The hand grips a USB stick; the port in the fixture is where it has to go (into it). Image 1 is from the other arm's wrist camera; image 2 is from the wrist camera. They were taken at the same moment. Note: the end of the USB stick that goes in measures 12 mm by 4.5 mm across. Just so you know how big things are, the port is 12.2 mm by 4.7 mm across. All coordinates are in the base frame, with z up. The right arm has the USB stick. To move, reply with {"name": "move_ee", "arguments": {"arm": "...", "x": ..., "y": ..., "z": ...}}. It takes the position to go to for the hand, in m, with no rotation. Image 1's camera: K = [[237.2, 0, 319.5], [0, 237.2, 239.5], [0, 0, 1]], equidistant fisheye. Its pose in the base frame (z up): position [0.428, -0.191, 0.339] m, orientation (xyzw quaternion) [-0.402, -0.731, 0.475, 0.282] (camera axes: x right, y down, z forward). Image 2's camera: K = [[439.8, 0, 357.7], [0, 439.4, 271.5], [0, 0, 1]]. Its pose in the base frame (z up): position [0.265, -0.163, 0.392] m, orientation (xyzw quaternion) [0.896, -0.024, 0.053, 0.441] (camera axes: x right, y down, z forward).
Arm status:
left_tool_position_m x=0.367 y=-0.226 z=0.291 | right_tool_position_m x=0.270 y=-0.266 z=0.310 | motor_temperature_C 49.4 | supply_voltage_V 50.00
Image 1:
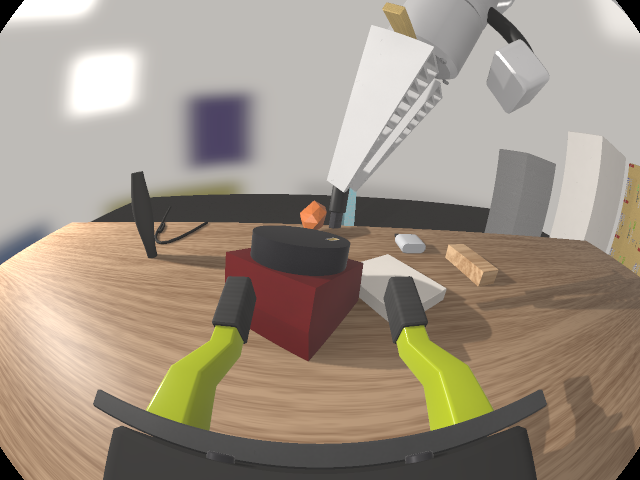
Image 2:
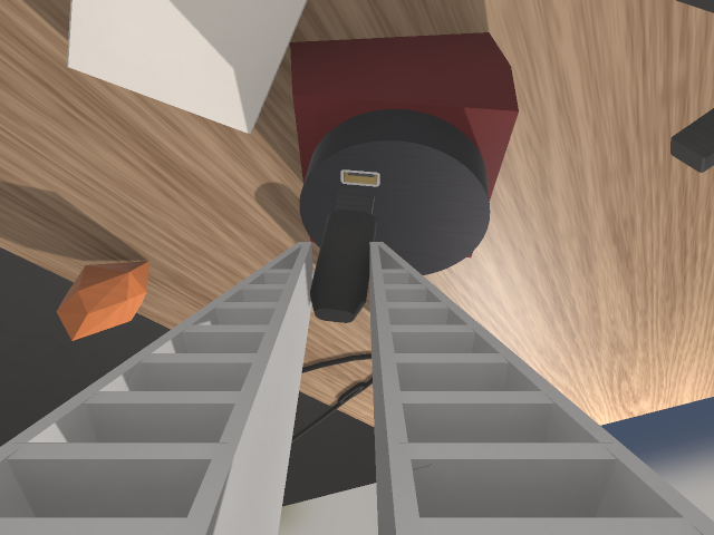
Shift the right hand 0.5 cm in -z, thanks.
{"name": "move_ee", "arguments": {"arm": "right", "x": 0.270, "y": -0.266, "z": 0.305}}
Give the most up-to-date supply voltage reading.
50.00 V
